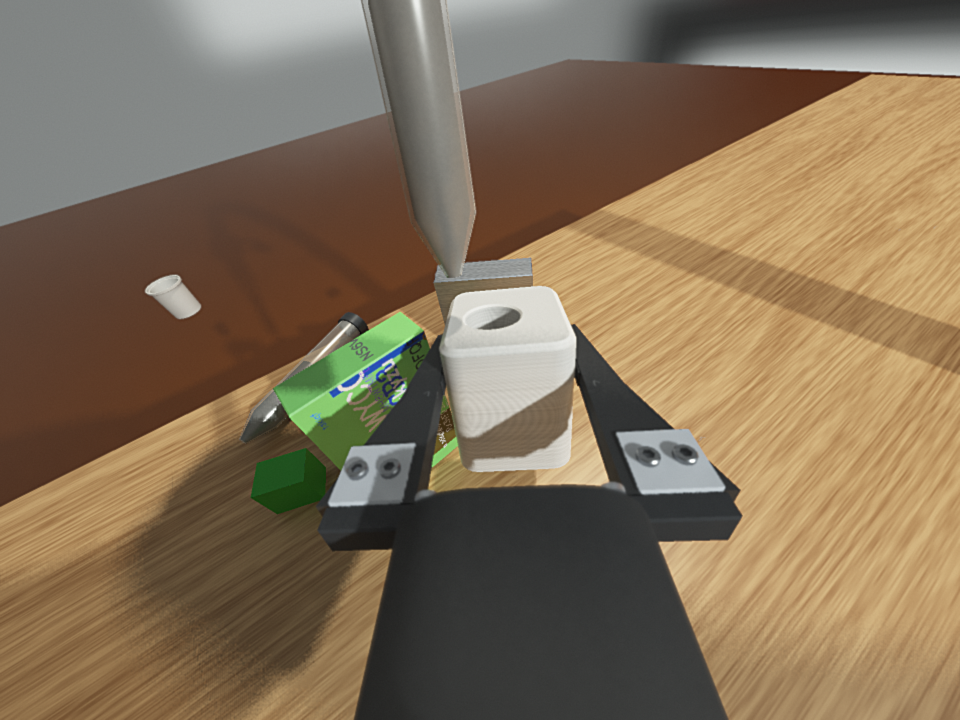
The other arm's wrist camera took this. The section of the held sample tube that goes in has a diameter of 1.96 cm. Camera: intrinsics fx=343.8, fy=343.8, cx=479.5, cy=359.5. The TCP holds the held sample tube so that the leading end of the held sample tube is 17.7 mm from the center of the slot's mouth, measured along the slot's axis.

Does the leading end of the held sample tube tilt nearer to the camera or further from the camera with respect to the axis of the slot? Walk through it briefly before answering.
If it were straight, the held sample tube would be seen about 73° from end-on
It's seen about 76° from end-on
Its tail end leans 76 - 73 = 3° further from the camera, so its leading end points nearer to the camera
Answer: Nearer
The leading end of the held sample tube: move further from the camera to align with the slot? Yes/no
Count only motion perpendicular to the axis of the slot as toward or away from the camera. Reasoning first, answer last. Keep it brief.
Leading end at (453, 275), slot at (492, 315)
Gap along the axis ≈ 17.7 mm
Pushed straight in, it lands at (461, 325)
Its miss has a component of 5.8 px nearer to the camera
Scale that way ≈ 1.21 px/mm
Offset = 5.8 / 1.21 = 4.8 mm
Answer: Yes
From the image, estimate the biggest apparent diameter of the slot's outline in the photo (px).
56 px
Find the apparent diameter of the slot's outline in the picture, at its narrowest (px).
24 px
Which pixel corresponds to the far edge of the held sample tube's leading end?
(454, 273)
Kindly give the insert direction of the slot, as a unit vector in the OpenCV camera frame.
[0.10, 0.85, 0.52]
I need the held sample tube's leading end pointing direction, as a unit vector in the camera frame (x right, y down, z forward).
[0.14, 0.87, 0.47]
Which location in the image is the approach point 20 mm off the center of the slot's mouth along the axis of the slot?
(487, 260)
